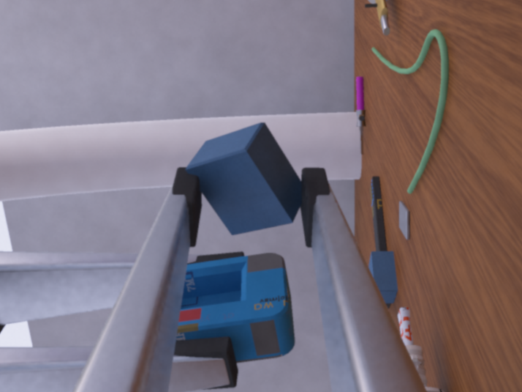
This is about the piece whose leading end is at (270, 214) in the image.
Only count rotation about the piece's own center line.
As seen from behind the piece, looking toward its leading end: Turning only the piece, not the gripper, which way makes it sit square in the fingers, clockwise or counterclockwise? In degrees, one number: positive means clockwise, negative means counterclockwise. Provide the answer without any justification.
-25

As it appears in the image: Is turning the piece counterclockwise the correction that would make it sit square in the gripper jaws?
Yes

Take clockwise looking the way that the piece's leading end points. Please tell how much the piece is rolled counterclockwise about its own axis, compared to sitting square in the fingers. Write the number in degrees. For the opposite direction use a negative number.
-25

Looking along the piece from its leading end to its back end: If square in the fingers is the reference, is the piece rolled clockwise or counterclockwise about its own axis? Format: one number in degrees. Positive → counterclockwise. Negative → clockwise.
25
